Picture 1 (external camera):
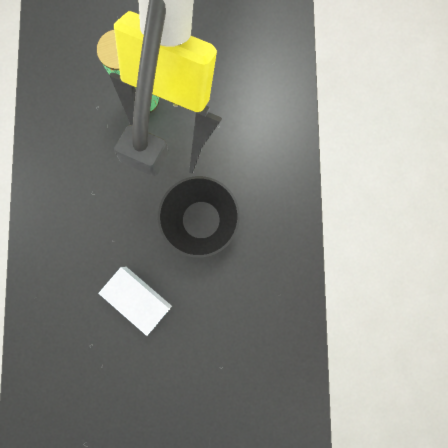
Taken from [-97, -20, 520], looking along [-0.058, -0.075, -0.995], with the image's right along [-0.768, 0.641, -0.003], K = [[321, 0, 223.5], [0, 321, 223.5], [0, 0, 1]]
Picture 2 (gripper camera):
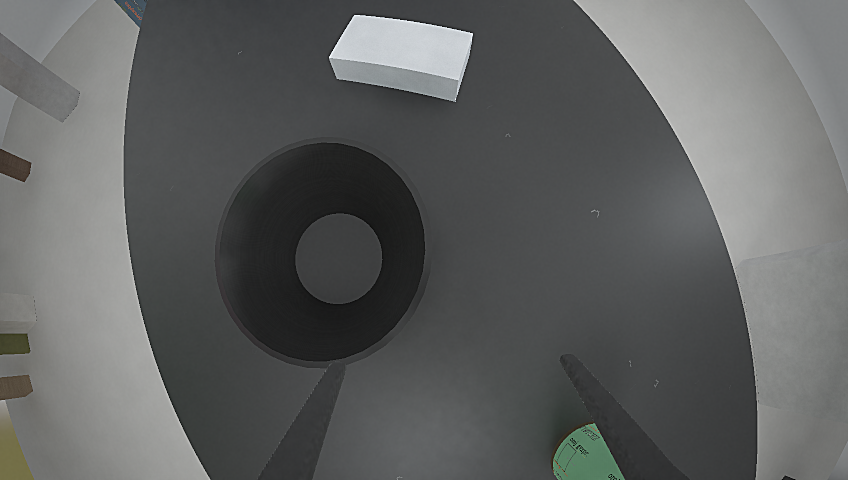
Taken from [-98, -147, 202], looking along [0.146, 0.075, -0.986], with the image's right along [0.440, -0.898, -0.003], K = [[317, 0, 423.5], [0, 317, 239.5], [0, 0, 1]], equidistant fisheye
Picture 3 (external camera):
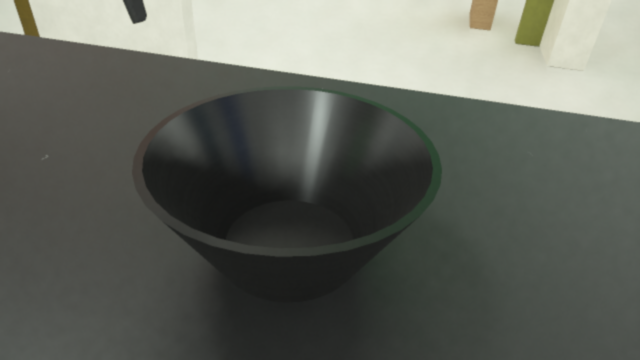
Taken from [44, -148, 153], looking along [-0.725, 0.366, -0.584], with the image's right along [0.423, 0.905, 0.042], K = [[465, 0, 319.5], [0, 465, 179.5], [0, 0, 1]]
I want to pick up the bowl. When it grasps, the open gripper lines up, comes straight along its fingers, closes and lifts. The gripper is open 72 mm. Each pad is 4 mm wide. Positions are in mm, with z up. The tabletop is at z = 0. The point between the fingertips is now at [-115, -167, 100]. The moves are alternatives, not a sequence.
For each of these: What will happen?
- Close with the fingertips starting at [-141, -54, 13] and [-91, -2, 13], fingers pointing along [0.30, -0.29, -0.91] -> The fingers miss it, and close on air.
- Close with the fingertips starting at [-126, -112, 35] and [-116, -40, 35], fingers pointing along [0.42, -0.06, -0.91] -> A finger hits the bowl on the way in.
